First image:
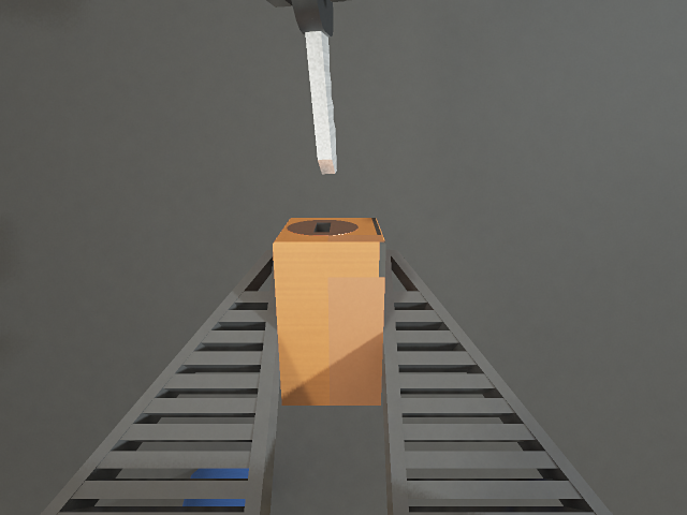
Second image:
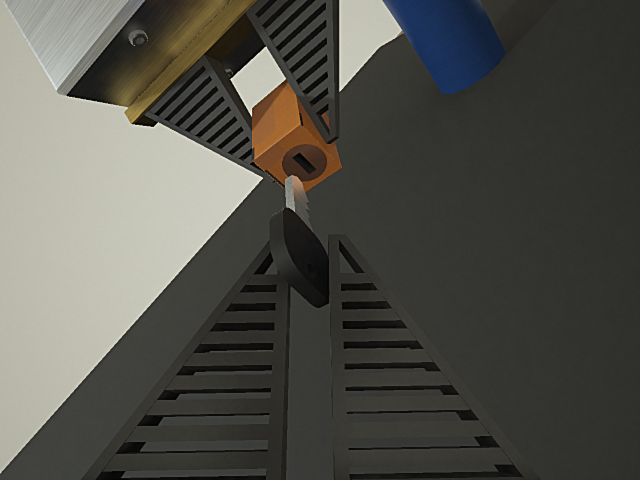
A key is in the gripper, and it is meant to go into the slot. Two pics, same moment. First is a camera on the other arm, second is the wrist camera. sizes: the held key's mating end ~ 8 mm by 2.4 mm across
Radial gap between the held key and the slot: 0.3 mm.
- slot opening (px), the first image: [322, 227]
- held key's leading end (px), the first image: [329, 172]
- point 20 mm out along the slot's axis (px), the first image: [320, 118]
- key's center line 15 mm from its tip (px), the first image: [321, 80]
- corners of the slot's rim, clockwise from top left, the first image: [316, 222], [331, 222], [329, 232], [313, 232]
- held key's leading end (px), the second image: [296, 181]
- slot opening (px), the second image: [304, 163]
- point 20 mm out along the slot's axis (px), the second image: [311, 207]
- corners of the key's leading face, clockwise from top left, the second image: [290, 181], [297, 176], [301, 182], [295, 187]
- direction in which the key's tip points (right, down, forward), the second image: [-0.11, -0.64, 0.76]
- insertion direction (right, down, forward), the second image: [-0.13, -0.74, 0.67]
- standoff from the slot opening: 11 mm
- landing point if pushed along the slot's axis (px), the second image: [293, 159]
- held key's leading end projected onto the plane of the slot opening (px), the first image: [330, 231]

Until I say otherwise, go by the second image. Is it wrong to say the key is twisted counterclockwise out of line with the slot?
Yes

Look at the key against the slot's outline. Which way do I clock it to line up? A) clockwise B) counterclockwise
B

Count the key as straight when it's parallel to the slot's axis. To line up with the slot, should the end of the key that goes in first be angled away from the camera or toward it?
toward

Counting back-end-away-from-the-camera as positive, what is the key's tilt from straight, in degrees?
-8 degrees

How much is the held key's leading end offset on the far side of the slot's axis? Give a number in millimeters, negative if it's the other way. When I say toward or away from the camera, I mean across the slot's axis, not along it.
-2

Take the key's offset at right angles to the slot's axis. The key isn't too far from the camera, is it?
No, it isn't.

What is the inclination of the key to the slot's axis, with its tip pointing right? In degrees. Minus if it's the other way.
0

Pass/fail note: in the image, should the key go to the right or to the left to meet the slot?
To the right

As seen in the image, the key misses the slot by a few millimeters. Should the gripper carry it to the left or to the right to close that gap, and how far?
To the right, 3 mm

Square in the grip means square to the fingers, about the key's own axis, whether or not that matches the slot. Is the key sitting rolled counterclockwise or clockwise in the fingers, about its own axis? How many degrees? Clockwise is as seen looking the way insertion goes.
31° counterclockwise
